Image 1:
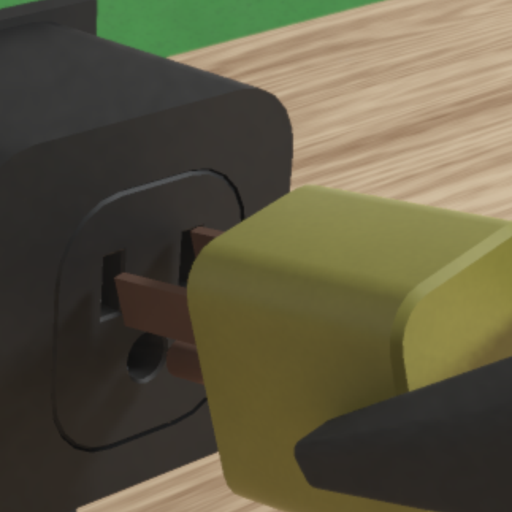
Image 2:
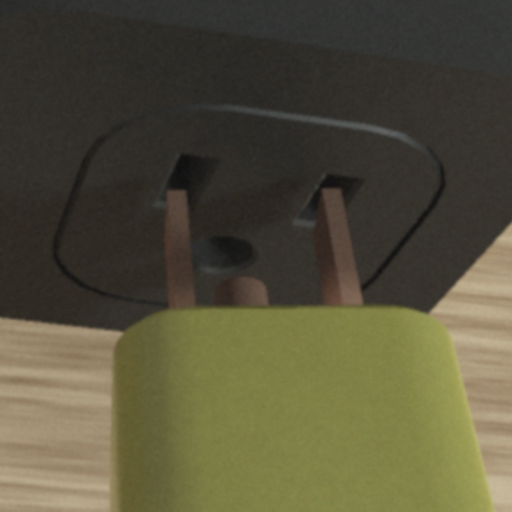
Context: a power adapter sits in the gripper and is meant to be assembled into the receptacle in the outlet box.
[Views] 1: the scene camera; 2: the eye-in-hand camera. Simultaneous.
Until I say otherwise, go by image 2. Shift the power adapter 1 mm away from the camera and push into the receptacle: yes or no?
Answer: No. Tilt the power adapter's back end 3° left and 7° away from the camera, pivoting on its leading end. Turn it 12° clockwise, as seen from its back end. Then make that move, and guide it straight in.
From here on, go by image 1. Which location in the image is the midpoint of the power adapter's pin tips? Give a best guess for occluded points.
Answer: x=168, y=313
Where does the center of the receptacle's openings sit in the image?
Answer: x=150, y=312
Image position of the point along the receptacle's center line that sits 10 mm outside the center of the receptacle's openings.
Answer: x=210, y=339
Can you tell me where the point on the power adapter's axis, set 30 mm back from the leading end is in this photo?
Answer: x=366, y=365
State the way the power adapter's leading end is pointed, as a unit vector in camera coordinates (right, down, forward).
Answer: [-0.59, -0.22, 0.77]
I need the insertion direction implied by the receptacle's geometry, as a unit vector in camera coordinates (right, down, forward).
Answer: [-0.60, -0.34, 0.72]
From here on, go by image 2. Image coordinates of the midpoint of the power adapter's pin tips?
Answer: x=244, y=247
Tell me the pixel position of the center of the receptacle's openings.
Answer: x=239, y=223
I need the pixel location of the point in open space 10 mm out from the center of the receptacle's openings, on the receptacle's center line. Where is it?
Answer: x=245, y=325
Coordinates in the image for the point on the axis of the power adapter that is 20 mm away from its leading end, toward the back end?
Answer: x=270, y=458
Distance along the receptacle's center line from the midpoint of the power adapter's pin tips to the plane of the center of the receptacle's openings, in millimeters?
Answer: 3 mm
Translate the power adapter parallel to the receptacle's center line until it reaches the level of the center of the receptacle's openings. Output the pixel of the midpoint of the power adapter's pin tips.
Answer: x=243, y=218
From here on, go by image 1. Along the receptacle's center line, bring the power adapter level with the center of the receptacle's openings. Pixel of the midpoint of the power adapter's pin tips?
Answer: x=150, y=305
